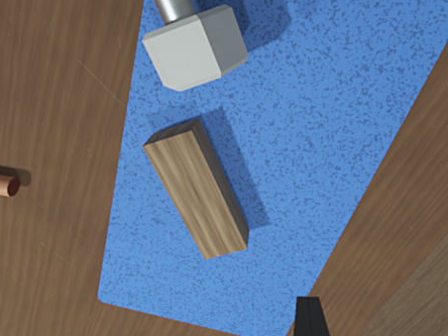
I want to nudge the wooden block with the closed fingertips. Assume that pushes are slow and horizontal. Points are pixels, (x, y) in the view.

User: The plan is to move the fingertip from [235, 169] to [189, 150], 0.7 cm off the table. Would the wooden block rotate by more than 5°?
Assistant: Yes.
